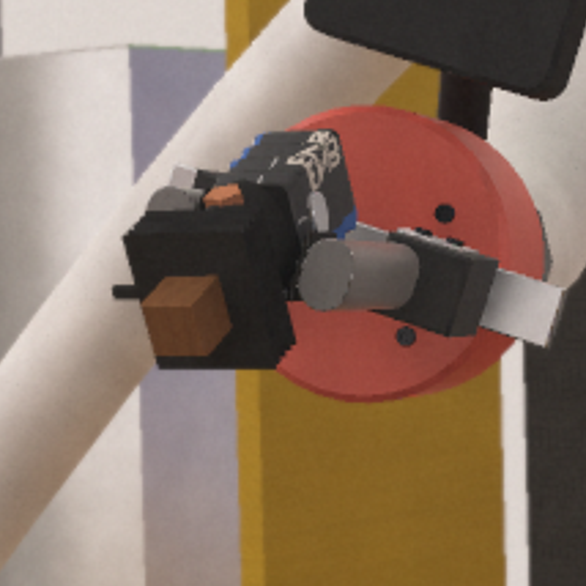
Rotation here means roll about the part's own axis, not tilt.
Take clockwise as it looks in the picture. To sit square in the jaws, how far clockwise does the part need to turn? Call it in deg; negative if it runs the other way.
21.3
